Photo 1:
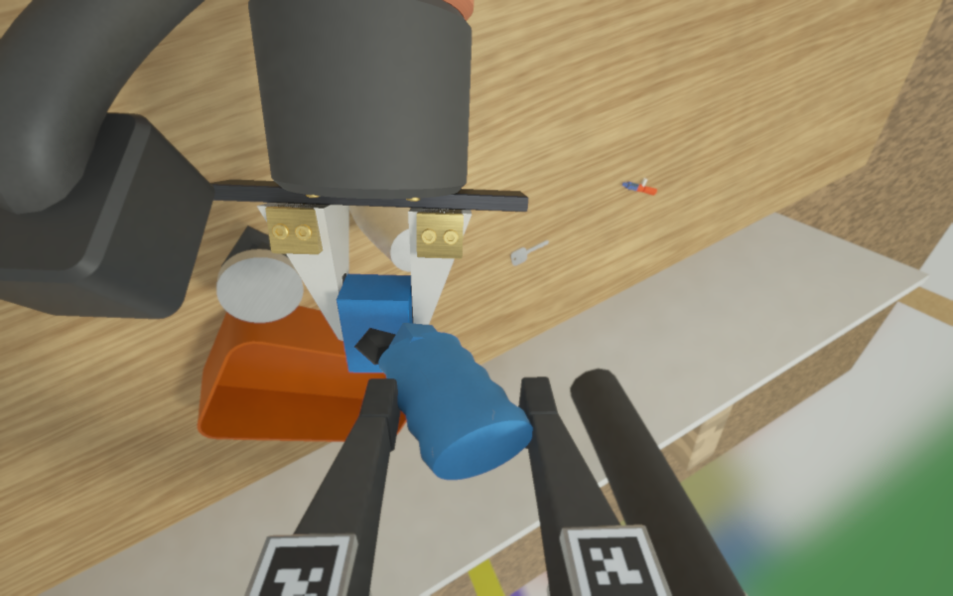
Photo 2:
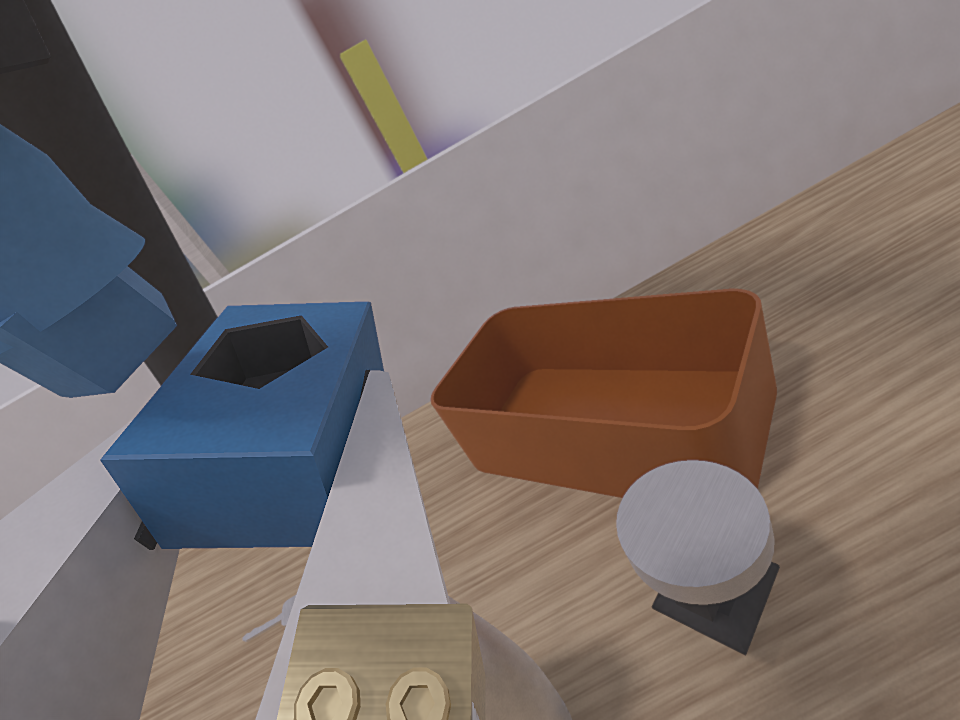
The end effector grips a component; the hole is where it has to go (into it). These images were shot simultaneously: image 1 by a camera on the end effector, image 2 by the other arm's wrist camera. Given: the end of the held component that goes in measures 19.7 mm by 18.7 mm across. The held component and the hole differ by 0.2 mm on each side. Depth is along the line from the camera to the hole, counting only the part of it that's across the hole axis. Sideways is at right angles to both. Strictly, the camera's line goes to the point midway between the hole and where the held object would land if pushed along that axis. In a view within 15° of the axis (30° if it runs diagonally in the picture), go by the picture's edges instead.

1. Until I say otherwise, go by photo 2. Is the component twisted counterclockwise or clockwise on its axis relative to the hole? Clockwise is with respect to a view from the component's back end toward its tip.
Counterclockwise
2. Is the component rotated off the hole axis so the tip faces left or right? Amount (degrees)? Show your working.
Tip at [127, 349]
10 mm back along its center line: [59, 303]
If it were straight, that would be at [93, 288]
The difference has a component of 39.6 px left
At about 9.09 px/mm, that's 39.6 / 9.09 = 4.4 mm
Its back end leans asin(4.4 / 10) = 26° that way, so its tip points right
Answer: 26° right
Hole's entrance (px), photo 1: [380, 347]
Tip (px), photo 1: [412, 341]
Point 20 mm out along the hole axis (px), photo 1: [372, 381]
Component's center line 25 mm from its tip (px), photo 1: [433, 373]
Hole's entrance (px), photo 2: [262, 348]
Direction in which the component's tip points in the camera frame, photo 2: [0.43, 0.59, 0.68]
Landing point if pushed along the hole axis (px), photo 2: [146, 385]
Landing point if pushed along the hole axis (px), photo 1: [414, 331]
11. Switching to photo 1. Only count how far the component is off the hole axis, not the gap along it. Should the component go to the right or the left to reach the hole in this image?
The left
